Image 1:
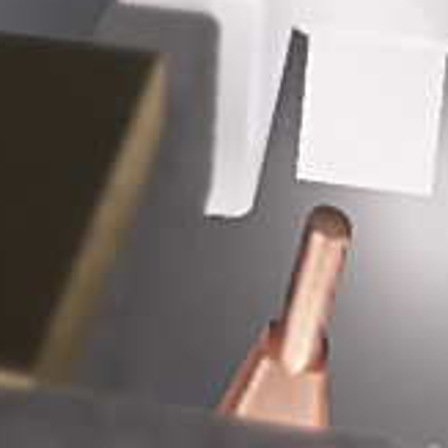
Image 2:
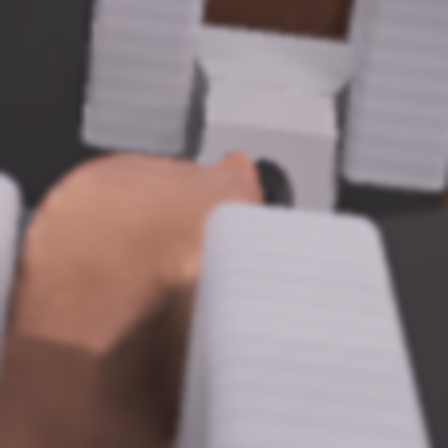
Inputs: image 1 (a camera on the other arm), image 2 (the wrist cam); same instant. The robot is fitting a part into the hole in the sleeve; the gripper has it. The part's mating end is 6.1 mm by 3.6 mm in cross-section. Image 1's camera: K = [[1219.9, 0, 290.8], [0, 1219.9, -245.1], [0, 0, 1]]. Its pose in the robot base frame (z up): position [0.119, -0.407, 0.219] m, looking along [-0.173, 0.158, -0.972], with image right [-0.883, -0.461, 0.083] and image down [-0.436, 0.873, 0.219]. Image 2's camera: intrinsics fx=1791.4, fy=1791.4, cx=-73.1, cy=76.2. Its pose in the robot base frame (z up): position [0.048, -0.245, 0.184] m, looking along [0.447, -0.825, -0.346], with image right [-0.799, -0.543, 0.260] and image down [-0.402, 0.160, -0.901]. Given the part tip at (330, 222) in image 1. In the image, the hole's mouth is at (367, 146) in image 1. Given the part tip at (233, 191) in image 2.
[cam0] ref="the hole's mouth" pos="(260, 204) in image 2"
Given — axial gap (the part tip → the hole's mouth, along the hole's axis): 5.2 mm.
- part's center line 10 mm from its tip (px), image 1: (296, 344)
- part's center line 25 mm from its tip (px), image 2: (162, 269)
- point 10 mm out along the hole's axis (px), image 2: (259, 252)
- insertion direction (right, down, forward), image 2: [0.18, -0.27, 0.95]
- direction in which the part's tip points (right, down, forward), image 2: [0.33, -0.13, 0.94]
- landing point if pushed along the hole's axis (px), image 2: (234, 169)
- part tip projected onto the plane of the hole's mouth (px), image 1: (336, 158)
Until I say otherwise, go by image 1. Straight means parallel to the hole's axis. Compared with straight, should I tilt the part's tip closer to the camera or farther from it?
Closer to the camera.
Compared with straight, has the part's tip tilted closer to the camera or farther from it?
Farther from the camera.
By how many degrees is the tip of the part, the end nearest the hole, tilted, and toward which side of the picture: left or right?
9° to the right
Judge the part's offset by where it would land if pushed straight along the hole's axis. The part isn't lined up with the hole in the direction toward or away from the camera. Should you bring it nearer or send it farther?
Farther
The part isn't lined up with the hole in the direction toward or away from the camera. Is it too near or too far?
Too near
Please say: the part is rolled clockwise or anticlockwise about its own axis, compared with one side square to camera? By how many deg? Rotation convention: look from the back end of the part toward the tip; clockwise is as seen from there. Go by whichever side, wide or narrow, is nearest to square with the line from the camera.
3° clockwise
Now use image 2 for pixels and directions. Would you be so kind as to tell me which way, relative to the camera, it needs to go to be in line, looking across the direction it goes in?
Away from the camera
